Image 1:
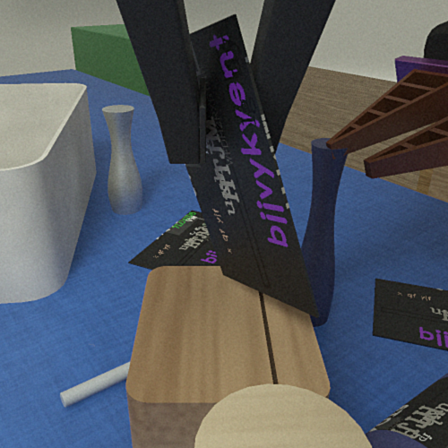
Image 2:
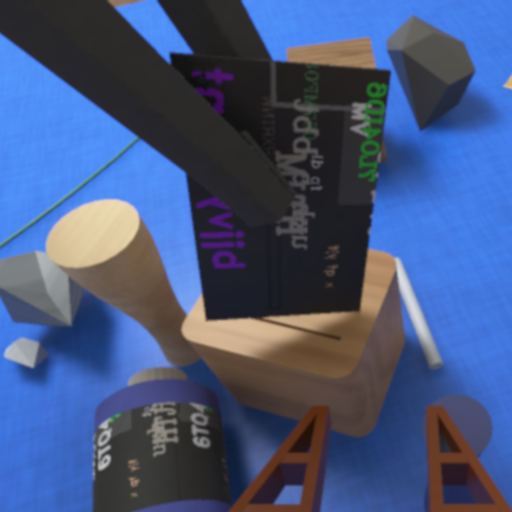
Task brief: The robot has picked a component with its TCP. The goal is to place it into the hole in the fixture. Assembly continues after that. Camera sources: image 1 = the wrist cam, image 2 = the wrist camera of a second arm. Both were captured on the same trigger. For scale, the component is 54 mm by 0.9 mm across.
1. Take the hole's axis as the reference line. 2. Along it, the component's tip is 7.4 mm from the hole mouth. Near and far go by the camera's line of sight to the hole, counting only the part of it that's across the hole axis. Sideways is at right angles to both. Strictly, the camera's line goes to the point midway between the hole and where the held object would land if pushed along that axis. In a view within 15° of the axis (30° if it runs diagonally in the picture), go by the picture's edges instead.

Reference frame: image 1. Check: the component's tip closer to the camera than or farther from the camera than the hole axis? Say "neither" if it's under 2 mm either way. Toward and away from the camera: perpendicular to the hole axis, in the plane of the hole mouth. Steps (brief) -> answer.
Image 1: tip at x=264, y=293, hole at x=265, y=324
Image 2: tip at x=286, y=315, hole at x=273, y=322
Let g be the gap along the axis, d the offset away from image 1's camera, and s the offset to the right in image 1
s ≈ -1.1 mm
In image 1 it looks 10.4 mm out along the axis: 0.78 g + 0.63 d = 10.4
In image 2 it looks 0.1 mm out along the axis: 0.6 g - 0.66 d - 0.46 s = 0.1
Solving: g = 7.4 mm, d = 7.3 mm
Final answer: Farther
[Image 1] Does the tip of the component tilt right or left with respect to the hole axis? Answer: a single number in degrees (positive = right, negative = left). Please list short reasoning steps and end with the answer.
Tip at x=264, y=293
50 mm back along its center line: x=221, y=155
If it were straight, that would be at x=273, y=153
The difference has a component of 53.2 px left
At about 3.32 px/mm, that's 53.2 / 3.32 = 16.0 mm
Its upper end leans asin(16.0 / 50) = 19° that way, so its tip points right
Final answer: 19
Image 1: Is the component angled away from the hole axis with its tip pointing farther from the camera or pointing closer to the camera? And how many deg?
5° closer
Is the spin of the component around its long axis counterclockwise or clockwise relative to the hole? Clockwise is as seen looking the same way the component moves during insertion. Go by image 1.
Counterclockwise
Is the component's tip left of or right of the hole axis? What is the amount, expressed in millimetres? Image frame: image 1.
1.1 mm left
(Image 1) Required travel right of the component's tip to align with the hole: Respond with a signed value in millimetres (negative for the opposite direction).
1.1
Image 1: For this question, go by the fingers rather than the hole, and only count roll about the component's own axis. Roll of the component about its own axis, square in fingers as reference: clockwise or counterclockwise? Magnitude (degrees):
31° counterclockwise
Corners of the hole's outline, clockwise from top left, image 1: x=256, y=280, x=260, y=280, x=278, y=383, x=273, y=383
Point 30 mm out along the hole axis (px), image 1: x=271, y=247
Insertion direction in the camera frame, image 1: [0.00, 0.89, 0.46]
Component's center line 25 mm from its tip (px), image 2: x=286, y=259
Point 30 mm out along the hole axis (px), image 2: x=247, y=272
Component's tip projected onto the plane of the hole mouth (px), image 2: x=291, y=326
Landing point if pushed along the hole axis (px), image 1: x=263, y=310
